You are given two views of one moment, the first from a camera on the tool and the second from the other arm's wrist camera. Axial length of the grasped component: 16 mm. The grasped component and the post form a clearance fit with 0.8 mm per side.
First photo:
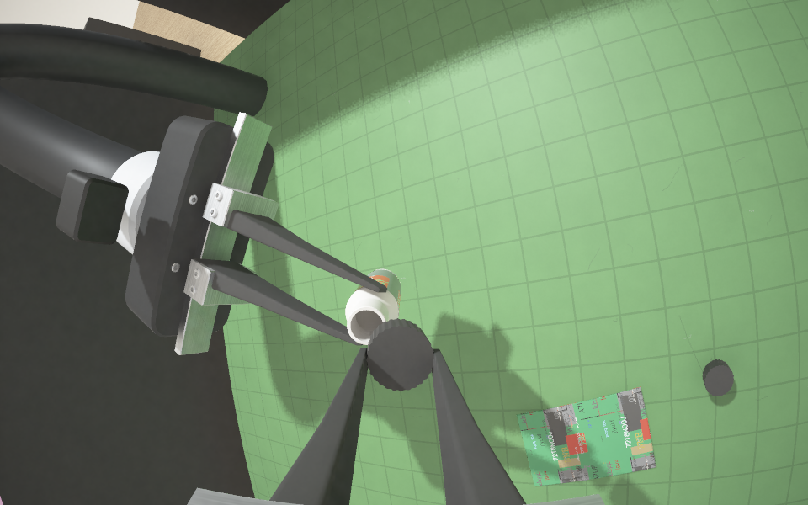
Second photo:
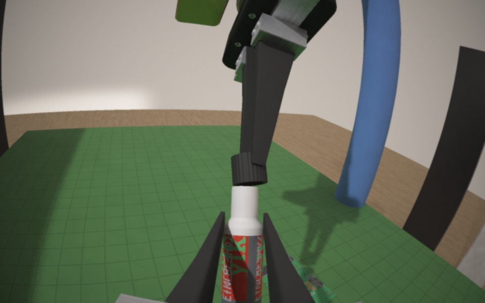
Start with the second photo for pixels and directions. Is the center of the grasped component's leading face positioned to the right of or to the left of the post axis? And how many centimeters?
Right, 0.3 cm
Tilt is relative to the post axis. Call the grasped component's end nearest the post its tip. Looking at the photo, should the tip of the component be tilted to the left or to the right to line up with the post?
To the left.
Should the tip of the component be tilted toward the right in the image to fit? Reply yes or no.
no
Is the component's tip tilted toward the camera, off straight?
Yes.
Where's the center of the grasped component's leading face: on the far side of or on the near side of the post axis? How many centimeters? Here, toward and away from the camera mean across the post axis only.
Far side, 1.2 cm
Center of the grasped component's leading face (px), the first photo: [397, 347]
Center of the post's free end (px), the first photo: [366, 326]
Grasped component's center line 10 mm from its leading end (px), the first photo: [399, 354]
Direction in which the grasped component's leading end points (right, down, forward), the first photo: [-0.06, 0.03, 1.00]
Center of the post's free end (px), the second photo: [245, 187]
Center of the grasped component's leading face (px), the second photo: [250, 183]
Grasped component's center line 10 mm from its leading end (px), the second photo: [248, 166]
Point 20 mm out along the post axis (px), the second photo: [246, 150]
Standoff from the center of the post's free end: 0.3 cm
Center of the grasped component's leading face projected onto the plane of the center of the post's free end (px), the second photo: [250, 189]
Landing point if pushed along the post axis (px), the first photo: [398, 345]
